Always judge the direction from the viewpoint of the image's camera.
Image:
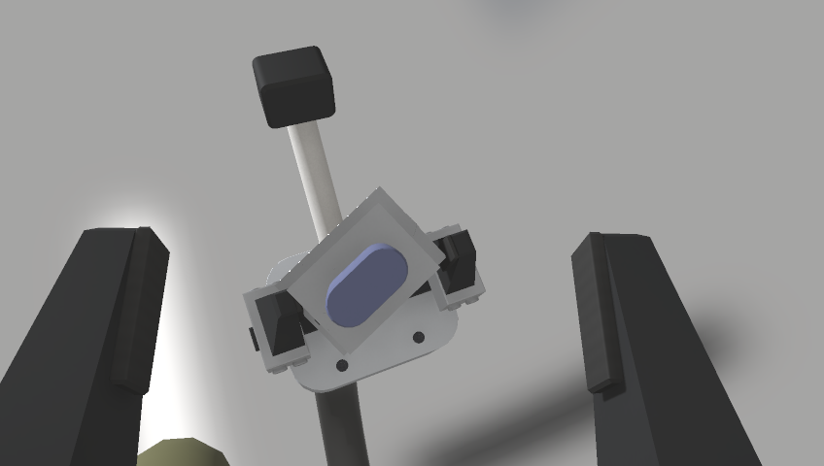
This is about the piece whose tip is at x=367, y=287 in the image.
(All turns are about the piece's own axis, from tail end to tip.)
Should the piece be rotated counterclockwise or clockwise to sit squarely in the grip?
Clockwise
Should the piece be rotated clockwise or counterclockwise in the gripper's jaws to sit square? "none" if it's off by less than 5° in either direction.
Clockwise
